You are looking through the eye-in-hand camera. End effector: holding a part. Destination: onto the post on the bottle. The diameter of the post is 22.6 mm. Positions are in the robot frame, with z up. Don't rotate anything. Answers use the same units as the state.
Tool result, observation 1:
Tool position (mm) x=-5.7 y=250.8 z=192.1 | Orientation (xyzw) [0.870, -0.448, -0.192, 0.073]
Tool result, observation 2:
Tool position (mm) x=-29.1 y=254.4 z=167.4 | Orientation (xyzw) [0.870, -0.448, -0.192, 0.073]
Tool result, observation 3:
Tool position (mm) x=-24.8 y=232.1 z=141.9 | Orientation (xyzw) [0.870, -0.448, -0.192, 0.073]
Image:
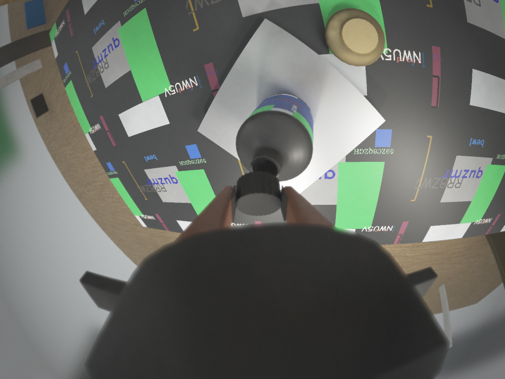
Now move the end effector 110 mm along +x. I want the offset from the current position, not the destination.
x=110.0 y=0.0 z=0.0

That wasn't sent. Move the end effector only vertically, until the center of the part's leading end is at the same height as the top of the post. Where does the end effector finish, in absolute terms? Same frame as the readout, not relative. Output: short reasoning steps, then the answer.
Now at x=-24.8 y=232.1 z=141.9
Move by x=0.0 y=0.0 z=-13.5
x: -24.8 + 0.0 = -24.8
y: 232.1 + 0.0 = 232.1
z: 141.9 - 13.5 = 128.4
Answer: x=-24.8 y=232.1 z=128.4

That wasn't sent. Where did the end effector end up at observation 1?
x=-5.7 y=250.8 z=192.1

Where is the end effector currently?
x=-24.8 y=232.1 z=141.9

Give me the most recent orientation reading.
[0.870, -0.448, -0.192, 0.073]
